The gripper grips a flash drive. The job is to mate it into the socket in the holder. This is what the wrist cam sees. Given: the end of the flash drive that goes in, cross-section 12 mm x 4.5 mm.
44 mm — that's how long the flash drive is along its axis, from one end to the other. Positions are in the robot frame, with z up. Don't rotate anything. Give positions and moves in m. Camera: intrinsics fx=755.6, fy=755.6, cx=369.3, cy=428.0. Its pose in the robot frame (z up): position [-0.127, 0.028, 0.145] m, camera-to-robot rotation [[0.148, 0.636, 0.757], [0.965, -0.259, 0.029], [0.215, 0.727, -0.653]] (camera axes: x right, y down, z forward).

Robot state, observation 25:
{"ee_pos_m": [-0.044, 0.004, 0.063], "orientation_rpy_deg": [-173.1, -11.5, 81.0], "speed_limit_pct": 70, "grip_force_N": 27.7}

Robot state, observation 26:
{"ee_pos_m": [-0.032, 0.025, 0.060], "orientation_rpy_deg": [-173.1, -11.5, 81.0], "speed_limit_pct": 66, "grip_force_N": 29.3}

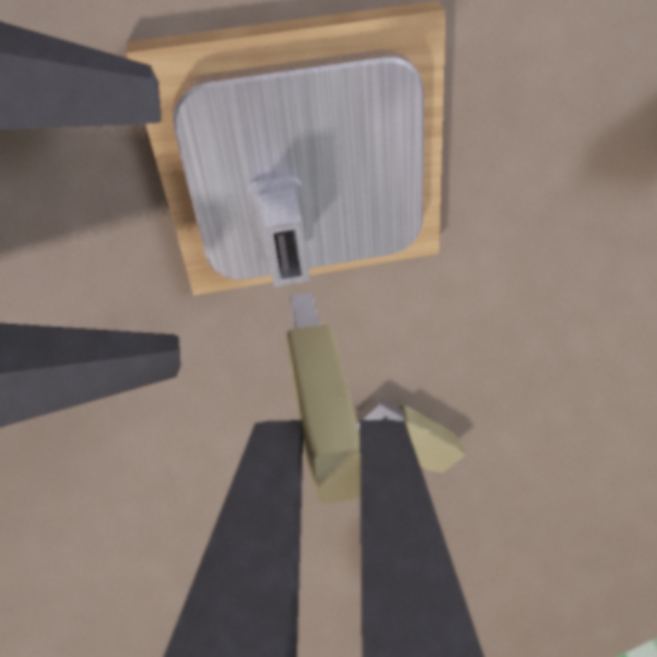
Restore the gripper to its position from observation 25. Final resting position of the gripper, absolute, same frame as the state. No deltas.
[-0.044, 0.004, 0.063]
